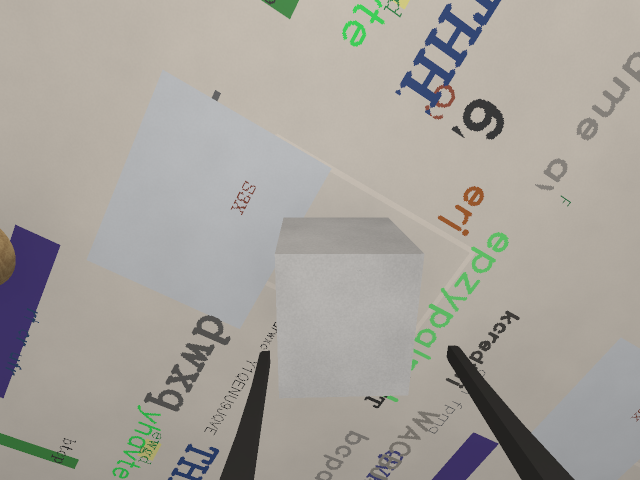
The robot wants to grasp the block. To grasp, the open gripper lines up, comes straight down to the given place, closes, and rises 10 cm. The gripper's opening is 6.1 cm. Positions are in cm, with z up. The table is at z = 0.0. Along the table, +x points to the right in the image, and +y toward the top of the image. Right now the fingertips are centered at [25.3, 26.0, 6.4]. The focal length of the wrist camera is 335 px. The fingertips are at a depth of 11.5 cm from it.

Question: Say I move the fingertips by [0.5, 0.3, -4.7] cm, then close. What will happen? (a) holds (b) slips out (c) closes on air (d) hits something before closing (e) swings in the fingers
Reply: d

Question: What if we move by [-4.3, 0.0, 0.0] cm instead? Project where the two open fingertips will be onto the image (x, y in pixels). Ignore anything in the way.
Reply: [139, 360] and [322, 354]

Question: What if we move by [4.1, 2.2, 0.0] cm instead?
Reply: [394, 295] and [576, 291]

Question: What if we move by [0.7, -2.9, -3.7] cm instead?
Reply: [295, 358] and [422, 354]

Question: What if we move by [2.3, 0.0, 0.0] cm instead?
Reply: [337, 354] and [511, 349]

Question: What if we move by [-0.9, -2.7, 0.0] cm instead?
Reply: [249, 420] and [415, 414]

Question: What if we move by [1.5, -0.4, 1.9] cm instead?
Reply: [315, 410] and [520, 402]

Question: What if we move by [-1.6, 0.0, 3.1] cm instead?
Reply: [193, 436] and [435, 427]
